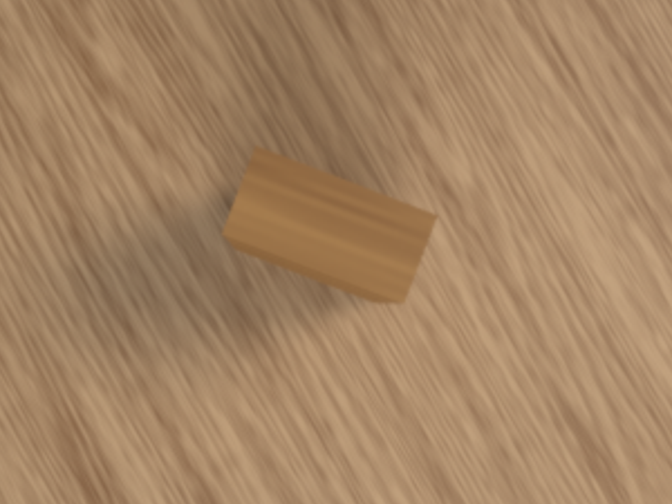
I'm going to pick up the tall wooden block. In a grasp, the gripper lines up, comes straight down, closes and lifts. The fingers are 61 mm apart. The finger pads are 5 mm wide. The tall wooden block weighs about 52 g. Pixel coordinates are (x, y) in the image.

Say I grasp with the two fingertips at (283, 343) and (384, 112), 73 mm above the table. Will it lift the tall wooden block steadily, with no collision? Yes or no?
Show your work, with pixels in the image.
Way in: clear.
The fingers overlap it by 16 mm from their tips.
Width at the pads: 21 mm
Once gripped, the pads press on it head-on.
Weight: about 52 g
Center of mass: (322, 234), 2 mm horizontally from the middle of where it's gripped
The pads can hold that.
Answer: Yes
